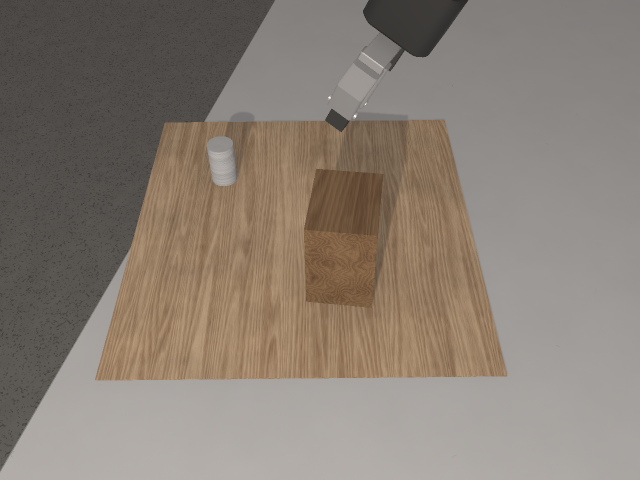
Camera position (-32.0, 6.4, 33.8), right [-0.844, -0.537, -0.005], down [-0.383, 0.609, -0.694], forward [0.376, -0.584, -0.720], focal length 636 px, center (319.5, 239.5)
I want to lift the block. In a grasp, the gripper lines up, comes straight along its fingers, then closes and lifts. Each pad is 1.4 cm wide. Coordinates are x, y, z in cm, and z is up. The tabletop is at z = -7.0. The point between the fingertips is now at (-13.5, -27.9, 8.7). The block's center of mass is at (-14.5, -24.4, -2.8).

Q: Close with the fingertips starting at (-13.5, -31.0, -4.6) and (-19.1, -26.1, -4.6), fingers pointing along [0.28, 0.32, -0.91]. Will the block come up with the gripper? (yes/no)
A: no
